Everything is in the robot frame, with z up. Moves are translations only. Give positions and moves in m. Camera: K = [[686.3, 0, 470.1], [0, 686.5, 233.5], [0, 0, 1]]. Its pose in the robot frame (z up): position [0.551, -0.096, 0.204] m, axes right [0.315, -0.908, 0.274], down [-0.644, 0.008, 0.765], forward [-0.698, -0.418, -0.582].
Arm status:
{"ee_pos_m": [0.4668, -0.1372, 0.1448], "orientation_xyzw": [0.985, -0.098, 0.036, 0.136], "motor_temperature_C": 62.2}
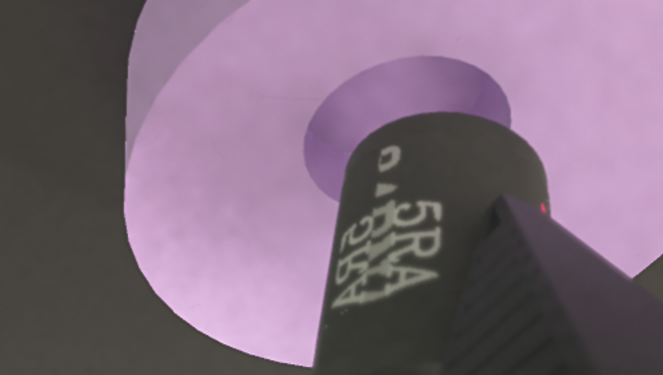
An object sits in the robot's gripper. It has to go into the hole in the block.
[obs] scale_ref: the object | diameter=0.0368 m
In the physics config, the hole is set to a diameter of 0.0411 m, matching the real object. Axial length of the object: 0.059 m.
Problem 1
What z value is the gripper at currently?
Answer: 0.1448 m
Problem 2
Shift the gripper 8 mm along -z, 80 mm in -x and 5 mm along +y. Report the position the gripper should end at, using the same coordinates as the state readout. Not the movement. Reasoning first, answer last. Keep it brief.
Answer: Now at [0.4668, -0.1372, 0.1448]
Move by [-0.0800, 0.0050, -0.0080]
x: 0.4668 - 0.0800 = 0.3868
y: -0.1372 + 0.0050 = -0.1322
z: 0.1448 - 0.0080 = 0.1368
Answer: [0.3868, -0.1322, 0.1368]
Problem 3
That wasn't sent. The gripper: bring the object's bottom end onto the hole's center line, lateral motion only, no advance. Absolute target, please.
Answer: [0.4646, -0.1339, 0.1448]
